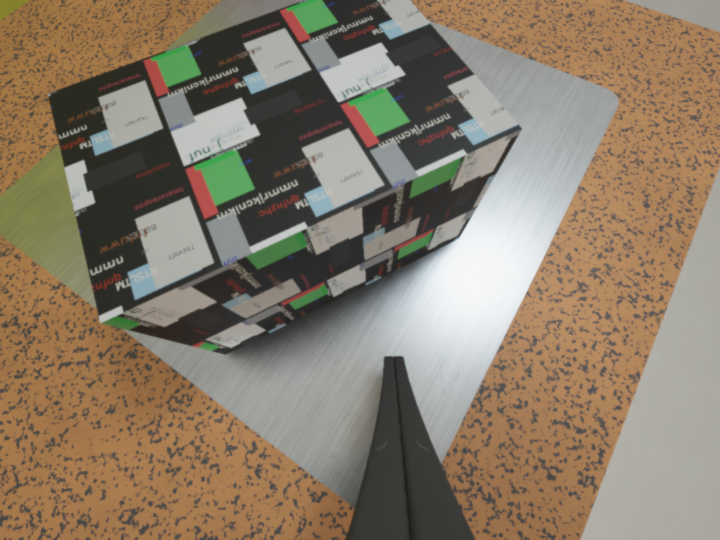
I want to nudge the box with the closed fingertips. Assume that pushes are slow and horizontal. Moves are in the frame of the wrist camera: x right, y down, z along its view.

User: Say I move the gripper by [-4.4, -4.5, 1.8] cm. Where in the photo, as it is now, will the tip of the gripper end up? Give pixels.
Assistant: [304, 266]

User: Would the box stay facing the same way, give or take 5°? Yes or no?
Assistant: No
